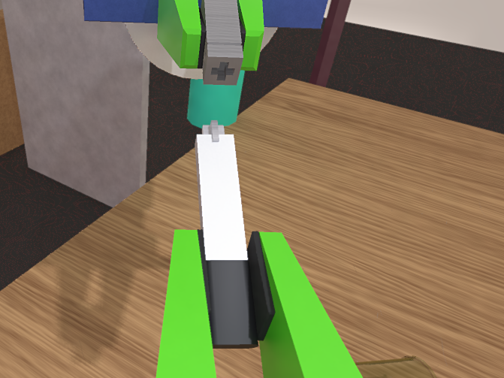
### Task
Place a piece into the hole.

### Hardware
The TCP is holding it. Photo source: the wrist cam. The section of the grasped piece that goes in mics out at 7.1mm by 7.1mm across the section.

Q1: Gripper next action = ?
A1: Swing the piece's tail end 4° toward the camera, pivoting on its tip. Shift the piece 4.8 mm right and 2.6 mm toward the camera. Then push it straight in.
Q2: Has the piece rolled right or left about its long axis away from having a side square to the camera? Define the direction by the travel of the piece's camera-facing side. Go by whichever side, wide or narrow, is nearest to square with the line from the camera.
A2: right
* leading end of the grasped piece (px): (212, 127)
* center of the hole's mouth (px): (222, 71)
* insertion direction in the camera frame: [0.02, -0.88, 0.47]
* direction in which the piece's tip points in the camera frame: [-0.01, -0.91, 0.42]
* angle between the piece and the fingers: 18°
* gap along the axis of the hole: 23.0 mm
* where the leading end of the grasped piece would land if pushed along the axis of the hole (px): (209, 78)
